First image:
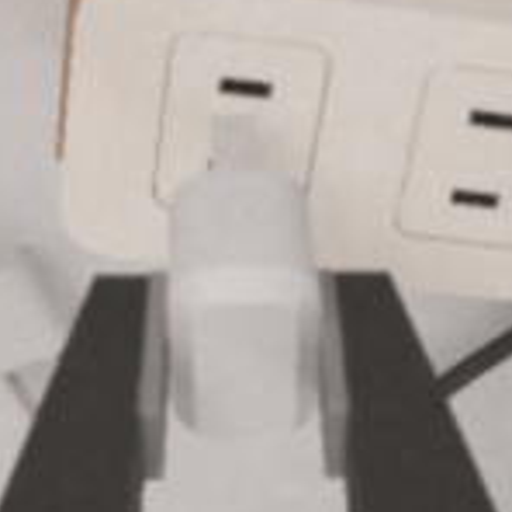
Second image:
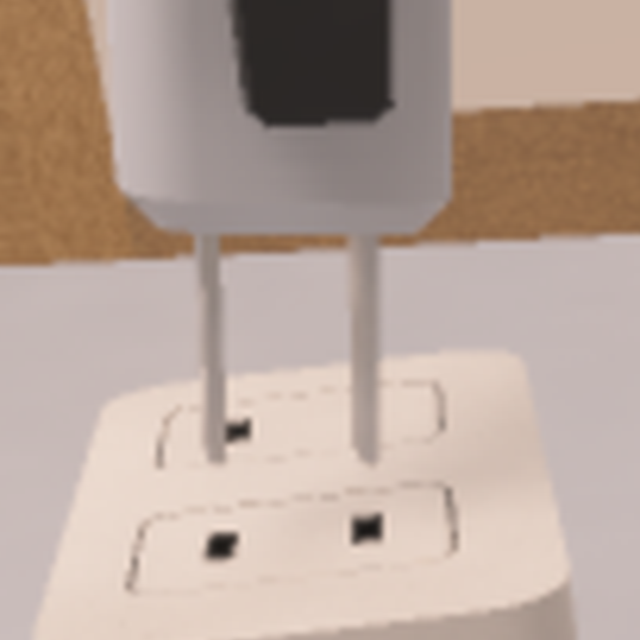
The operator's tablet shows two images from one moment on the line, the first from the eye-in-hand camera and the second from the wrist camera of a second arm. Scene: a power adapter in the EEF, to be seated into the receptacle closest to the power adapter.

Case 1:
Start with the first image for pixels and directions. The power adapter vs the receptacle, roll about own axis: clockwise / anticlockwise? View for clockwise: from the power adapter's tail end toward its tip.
anticlockwise
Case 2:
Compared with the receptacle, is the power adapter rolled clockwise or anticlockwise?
anticlockwise
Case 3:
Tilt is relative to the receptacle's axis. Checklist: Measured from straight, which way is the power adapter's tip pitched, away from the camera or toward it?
The tip is pitched 8° toward the camera.
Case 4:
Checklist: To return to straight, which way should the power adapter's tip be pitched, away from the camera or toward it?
The tip should be pitched 8° away from the camera.
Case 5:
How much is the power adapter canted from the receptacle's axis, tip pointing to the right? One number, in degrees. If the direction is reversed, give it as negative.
-1
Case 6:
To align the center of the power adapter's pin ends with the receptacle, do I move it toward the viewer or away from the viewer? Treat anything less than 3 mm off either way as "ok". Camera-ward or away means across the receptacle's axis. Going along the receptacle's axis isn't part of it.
ok
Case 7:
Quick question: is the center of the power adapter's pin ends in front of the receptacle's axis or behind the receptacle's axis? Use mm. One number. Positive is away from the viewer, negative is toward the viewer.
0.7
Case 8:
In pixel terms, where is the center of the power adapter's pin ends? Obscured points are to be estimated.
(233, 156)
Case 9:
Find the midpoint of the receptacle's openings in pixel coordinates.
(239, 129)
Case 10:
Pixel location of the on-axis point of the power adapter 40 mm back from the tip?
(244, 362)
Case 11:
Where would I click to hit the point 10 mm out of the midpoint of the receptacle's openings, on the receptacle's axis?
(240, 161)
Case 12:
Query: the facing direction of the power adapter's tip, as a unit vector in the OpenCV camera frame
[-0.03, -0.64, 0.77]
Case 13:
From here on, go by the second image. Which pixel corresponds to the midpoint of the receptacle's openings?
(294, 537)
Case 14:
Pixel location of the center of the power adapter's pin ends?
(290, 457)
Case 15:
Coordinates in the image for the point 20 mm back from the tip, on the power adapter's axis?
(284, 206)
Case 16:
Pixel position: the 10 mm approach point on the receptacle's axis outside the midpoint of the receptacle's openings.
(274, 421)
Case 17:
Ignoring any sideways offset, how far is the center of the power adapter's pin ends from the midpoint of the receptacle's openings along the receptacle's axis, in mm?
7.1 mm
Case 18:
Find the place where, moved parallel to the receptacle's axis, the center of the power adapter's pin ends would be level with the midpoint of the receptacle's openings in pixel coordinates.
(304, 539)
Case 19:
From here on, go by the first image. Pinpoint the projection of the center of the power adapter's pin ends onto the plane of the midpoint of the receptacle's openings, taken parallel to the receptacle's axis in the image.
(233, 134)
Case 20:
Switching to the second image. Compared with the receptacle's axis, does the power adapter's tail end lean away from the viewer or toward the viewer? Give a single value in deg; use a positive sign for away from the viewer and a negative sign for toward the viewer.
2
